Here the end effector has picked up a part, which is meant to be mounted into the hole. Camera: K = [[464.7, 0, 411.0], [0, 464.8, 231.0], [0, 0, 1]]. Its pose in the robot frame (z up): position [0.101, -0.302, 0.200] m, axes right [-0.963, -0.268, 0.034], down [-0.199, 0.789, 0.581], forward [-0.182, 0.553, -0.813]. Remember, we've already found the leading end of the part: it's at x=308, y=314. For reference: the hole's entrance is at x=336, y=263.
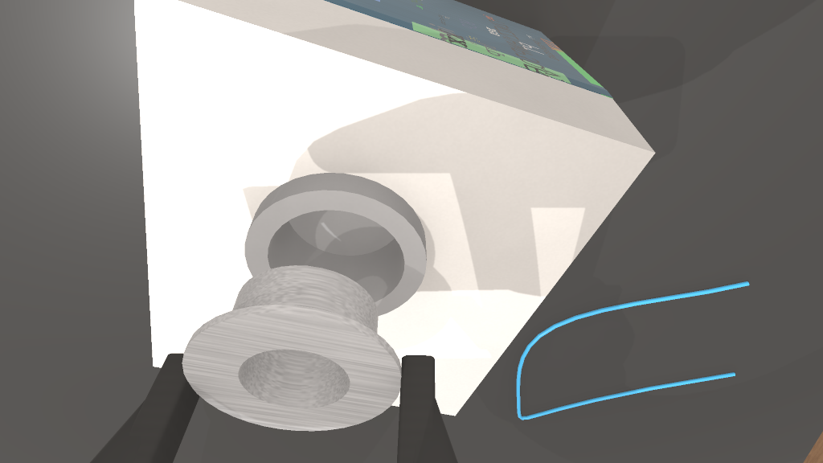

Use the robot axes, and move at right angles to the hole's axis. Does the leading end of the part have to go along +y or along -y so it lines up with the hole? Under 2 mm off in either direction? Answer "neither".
-y
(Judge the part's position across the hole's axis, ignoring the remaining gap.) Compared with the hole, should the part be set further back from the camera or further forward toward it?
Further forward
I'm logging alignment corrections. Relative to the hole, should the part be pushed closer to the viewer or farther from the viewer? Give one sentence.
It should be pushed closer to the viewer.
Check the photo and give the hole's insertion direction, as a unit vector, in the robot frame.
[0.00, -0.09, -1.00]
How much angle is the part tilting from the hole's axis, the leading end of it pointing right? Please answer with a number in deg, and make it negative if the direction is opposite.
0
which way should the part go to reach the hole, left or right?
right
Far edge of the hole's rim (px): x=328, y=307
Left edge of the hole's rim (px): x=267, y=252
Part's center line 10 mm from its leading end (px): x=300, y=351
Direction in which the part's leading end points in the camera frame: [-0.01, -0.66, 0.75]
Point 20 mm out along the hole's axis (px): x=326, y=327
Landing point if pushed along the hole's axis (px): x=317, y=270
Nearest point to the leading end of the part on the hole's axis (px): x=329, y=307
